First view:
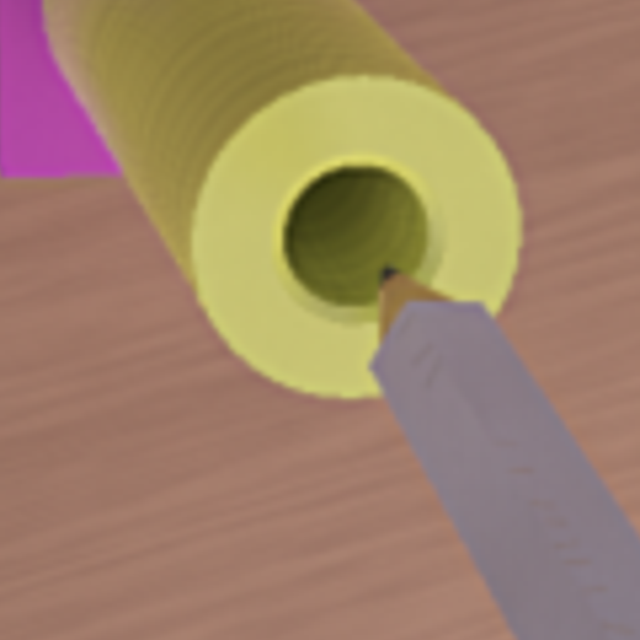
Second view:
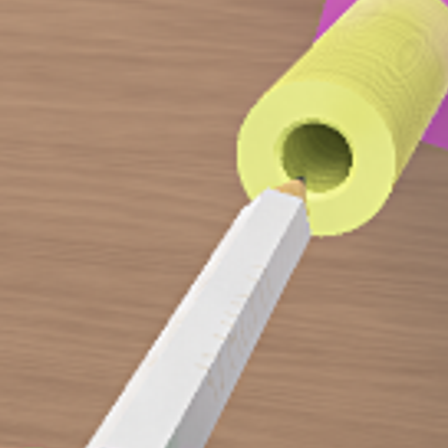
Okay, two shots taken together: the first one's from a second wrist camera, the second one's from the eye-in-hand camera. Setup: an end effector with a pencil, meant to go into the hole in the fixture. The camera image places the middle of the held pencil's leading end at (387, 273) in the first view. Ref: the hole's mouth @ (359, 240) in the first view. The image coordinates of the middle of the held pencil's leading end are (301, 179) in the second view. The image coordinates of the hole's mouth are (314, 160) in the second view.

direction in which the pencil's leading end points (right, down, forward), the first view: [-0.35, -0.40, 0.85]
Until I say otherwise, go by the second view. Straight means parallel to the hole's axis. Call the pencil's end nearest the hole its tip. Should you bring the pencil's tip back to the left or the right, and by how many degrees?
The right, 3°
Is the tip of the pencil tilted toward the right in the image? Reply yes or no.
no
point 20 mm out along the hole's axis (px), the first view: (431, 331)
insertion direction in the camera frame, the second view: [0.30, -0.40, 0.86]
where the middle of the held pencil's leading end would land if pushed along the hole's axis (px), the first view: (359, 236)
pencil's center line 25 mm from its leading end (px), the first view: (466, 404)
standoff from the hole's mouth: 0.008 m
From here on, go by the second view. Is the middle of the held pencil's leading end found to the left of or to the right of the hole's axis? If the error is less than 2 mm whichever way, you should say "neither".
neither
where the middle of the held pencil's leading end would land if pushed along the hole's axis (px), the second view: (314, 161)
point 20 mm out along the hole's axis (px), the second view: (281, 204)
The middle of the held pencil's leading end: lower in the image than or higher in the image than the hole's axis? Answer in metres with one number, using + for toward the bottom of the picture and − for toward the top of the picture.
0.000
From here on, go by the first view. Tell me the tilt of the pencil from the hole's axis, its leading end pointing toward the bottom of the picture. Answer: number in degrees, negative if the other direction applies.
0
